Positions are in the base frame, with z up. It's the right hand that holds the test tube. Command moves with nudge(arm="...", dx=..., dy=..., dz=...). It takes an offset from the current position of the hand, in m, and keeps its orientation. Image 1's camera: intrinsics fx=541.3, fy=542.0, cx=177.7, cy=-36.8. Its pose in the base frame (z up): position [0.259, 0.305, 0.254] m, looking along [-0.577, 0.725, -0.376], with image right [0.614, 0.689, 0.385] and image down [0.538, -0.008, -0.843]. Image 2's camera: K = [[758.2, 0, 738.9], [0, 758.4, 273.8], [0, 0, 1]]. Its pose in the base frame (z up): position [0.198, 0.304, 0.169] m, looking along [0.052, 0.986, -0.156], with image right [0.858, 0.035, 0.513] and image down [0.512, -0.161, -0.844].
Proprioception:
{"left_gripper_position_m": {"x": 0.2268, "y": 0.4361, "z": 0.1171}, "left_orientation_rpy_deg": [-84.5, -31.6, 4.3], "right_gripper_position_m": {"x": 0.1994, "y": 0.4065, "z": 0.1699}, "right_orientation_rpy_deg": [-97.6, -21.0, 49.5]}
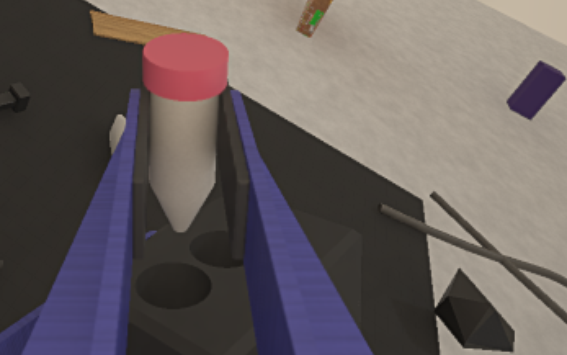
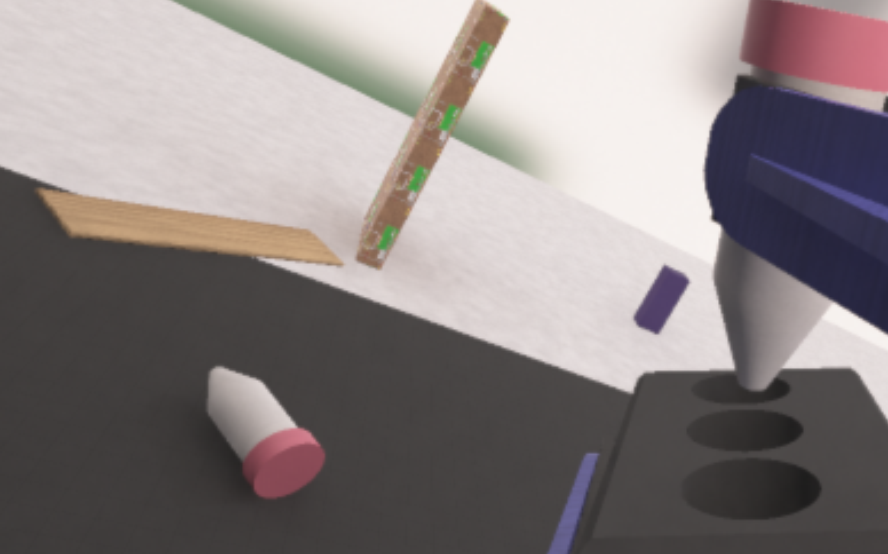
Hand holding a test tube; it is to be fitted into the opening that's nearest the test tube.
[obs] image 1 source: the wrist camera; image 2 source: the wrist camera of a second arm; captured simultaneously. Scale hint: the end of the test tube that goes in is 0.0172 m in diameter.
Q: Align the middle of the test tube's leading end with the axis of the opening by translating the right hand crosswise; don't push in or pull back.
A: nudge(arm="right", dx=-0.0003, dy=-0.0022, dz=-0.0002)
